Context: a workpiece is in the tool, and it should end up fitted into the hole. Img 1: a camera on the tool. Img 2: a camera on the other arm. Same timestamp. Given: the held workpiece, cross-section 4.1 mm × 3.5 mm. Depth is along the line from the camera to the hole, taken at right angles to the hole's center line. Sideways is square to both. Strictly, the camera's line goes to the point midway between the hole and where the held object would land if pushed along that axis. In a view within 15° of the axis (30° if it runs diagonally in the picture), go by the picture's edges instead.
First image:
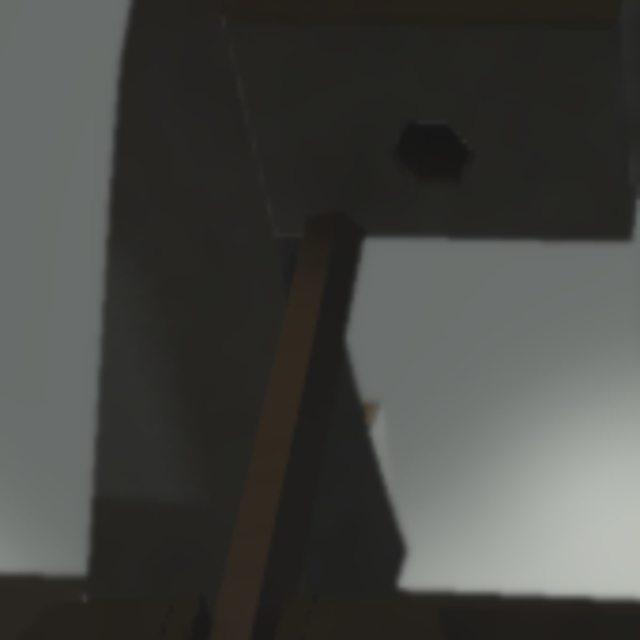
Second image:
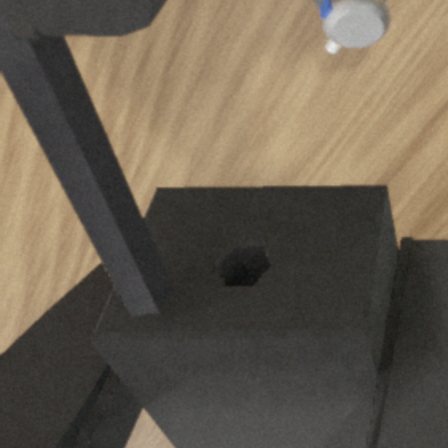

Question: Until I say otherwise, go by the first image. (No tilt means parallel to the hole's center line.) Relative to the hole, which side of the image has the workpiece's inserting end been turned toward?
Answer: Left
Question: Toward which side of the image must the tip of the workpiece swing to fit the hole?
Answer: Right
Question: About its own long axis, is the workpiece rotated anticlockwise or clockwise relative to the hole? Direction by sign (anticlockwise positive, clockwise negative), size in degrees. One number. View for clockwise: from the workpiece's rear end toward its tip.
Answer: 11
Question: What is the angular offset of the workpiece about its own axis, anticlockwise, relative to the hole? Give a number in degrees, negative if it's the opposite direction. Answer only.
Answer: 11
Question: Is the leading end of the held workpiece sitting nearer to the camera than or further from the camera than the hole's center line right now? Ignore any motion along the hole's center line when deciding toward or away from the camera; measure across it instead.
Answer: further
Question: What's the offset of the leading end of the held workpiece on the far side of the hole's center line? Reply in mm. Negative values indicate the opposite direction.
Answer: 6
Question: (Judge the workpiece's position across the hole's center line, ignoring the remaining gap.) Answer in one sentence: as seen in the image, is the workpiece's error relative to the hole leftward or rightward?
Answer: Its error is leftward.
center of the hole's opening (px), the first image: (431, 154)
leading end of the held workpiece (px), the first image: (334, 233)
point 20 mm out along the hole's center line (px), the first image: (363, 389)
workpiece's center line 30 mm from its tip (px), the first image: (250, 632)
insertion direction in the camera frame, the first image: [0.05, -0.67, 0.74]
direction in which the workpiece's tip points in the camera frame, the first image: [-0.03, -0.67, 0.74]
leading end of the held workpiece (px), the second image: (148, 296)
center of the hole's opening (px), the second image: (243, 263)
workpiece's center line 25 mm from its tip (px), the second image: (37, 65)
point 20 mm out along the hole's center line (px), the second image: (171, 99)
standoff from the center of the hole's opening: 2 mm
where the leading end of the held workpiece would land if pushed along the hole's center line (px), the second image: (157, 310)
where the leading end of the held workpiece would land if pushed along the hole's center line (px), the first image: (342, 212)
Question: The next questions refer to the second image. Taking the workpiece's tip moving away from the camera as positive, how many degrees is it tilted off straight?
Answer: 3°
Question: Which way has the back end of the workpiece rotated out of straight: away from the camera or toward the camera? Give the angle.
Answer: Toward the camera, 3°
